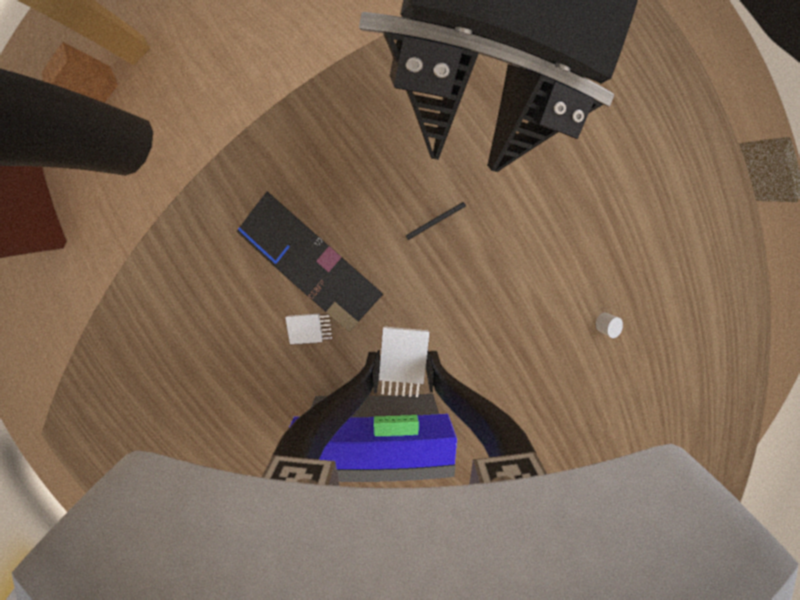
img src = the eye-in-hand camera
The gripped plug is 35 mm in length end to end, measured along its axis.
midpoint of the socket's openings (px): (395, 419)
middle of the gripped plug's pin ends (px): (399, 395)
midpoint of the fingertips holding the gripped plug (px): (402, 358)
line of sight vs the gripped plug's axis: 66°
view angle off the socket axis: 57°
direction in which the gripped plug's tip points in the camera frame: [-0.09, 0.99, 0.11]

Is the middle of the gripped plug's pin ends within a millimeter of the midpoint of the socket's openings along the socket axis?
no
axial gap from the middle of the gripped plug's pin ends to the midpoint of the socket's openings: 21.4 mm
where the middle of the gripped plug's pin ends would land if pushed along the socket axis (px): (400, 429)
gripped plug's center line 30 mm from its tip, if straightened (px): (398, 340)

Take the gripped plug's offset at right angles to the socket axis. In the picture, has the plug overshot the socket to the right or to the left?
It has overshot to the right.

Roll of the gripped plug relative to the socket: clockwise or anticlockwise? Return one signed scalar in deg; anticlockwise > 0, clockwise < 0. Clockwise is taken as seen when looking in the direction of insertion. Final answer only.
-3

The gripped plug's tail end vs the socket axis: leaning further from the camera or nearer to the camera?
further

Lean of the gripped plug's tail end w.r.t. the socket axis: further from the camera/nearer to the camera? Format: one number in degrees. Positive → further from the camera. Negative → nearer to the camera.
5

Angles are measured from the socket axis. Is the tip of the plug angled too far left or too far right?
Too far left

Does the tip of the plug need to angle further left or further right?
Further right

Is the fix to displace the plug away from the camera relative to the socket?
Yes
